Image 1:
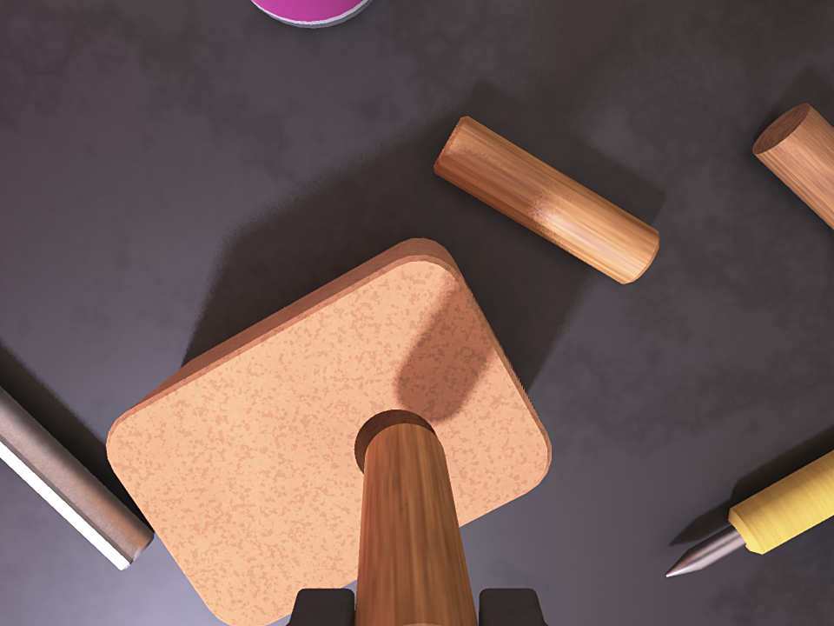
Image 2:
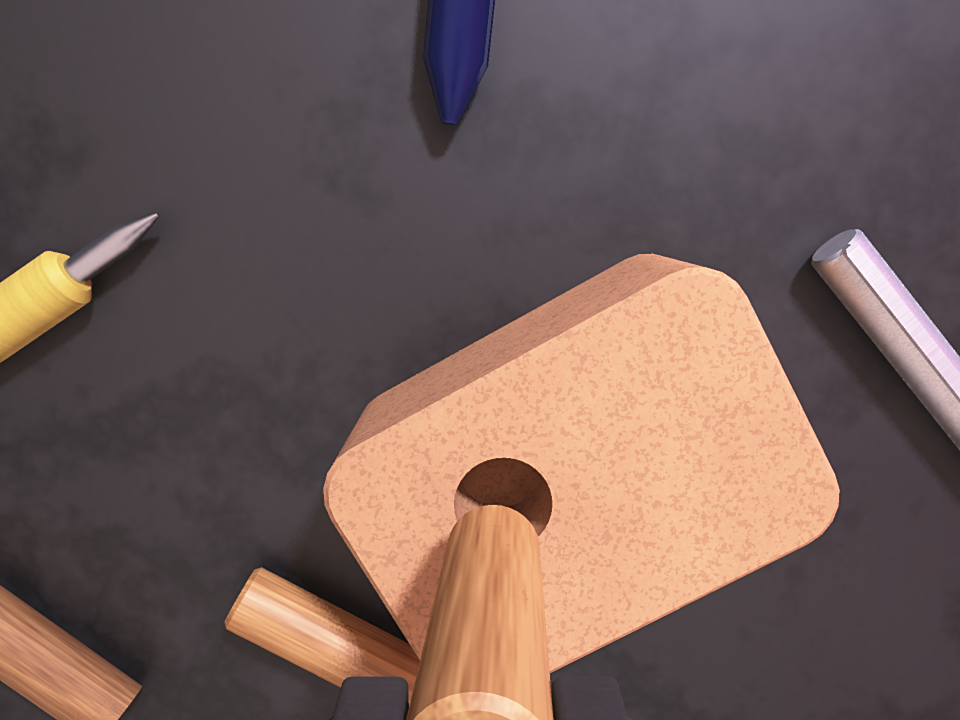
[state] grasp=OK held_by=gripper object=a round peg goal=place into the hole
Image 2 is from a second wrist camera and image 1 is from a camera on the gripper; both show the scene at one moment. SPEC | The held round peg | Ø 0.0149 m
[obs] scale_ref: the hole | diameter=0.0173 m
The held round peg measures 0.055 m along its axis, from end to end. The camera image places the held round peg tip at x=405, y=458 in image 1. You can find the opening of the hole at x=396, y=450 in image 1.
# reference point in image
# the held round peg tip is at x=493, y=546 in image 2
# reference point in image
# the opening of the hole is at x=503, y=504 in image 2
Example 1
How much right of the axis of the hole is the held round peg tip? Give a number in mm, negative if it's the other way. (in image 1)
+1.7
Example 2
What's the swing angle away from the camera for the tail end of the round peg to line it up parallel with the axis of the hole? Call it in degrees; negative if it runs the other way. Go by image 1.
-3
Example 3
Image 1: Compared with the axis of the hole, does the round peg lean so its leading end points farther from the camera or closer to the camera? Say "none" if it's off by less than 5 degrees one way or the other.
none
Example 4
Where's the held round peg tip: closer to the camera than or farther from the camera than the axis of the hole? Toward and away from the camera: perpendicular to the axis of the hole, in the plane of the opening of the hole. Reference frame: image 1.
closer
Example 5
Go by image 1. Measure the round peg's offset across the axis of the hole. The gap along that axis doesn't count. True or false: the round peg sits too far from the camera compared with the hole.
False
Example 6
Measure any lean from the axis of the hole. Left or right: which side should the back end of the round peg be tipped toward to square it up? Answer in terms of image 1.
Left
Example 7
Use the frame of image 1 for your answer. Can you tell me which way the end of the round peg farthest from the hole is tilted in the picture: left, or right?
Right
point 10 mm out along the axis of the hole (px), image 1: x=395, y=471
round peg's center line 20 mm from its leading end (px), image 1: x=408, y=515
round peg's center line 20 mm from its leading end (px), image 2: x=489, y=602
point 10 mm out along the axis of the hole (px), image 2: x=505, y=527
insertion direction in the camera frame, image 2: [0.00, -0.19, 0.98]
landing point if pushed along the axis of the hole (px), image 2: x=492, y=520
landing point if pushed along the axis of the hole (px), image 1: x=406, y=436
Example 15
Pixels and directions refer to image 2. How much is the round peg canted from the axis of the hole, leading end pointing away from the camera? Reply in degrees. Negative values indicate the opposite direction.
+3
